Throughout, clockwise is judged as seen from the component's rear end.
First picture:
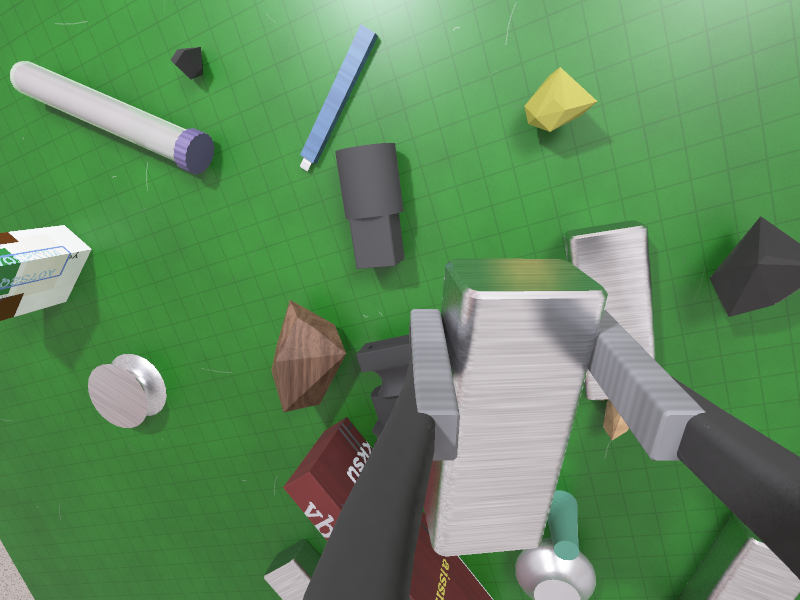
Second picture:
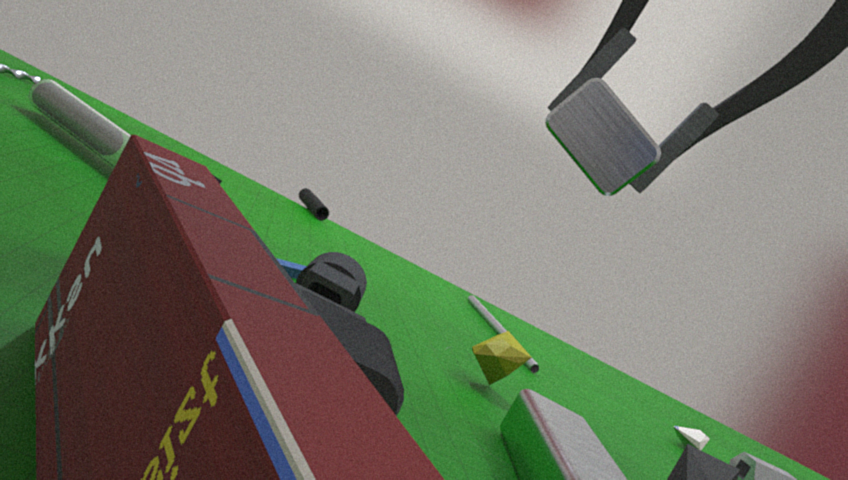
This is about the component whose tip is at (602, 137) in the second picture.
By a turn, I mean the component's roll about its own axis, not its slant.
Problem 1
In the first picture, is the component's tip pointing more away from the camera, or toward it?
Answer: away
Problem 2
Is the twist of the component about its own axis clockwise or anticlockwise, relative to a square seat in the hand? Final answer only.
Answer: anticlockwise
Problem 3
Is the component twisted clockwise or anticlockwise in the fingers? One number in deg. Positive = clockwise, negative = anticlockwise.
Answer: -7
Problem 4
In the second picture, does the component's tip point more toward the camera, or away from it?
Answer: toward
